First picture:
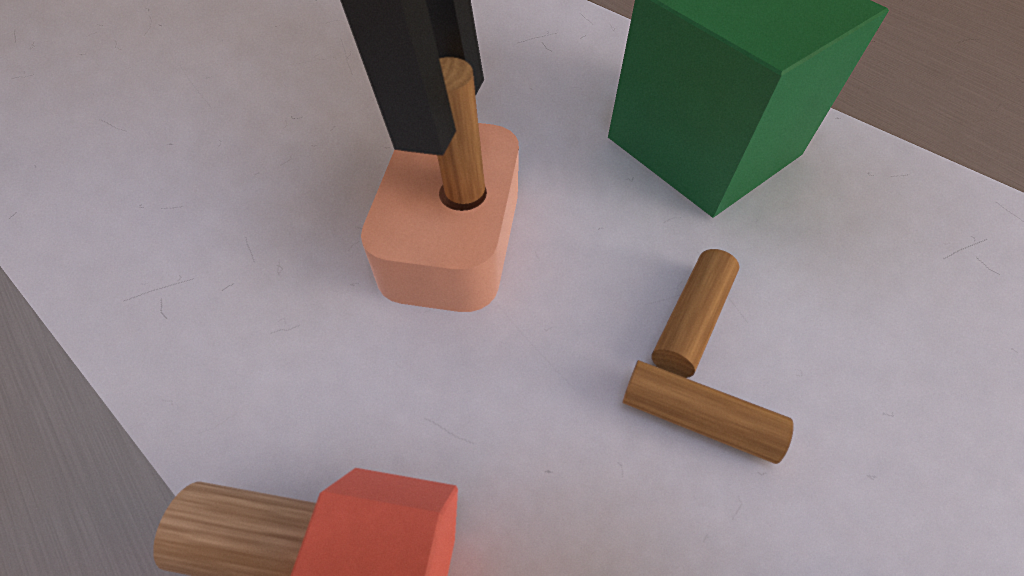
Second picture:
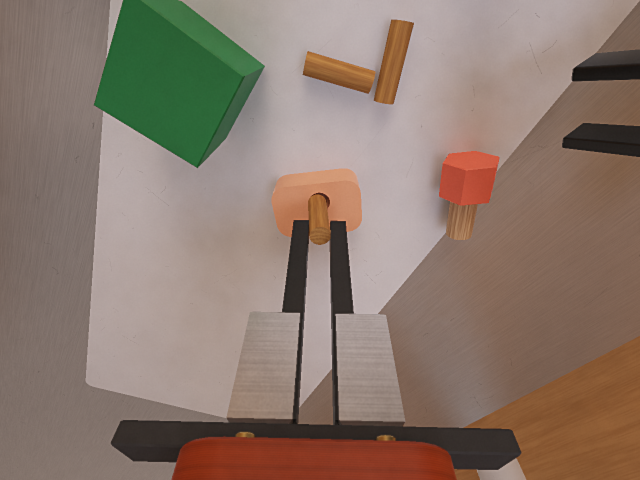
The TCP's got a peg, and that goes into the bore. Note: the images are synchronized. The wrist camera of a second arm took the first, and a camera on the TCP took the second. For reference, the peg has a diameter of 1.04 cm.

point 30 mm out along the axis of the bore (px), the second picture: [318, 230]
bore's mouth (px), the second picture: [319, 202]

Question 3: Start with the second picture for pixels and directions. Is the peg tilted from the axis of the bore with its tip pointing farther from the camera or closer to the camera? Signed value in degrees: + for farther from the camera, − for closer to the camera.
-1.1

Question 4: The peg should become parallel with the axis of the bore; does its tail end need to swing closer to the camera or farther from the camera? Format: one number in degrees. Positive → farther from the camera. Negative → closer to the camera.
-1.1
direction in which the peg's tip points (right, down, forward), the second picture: [-0.04, -0.58, 0.82]

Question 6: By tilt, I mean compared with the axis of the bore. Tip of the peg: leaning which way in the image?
Left
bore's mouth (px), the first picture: [462, 192]
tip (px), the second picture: [317, 202]

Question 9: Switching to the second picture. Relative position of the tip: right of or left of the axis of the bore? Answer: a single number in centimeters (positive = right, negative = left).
-0.13

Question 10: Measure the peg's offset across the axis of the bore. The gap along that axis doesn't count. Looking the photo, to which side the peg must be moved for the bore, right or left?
Right
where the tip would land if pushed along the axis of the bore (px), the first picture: [464, 189]
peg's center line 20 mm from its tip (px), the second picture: [318, 220]
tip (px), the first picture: [464, 187]
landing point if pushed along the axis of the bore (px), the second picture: [317, 202]
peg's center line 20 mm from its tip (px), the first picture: [455, 127]
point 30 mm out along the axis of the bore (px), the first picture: [453, 90]

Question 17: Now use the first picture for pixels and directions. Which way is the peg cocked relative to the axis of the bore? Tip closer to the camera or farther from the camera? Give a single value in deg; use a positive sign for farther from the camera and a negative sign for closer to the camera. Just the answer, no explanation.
2.7

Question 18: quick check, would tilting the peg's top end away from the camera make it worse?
no

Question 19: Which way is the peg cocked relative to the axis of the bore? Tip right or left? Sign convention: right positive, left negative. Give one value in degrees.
2.5
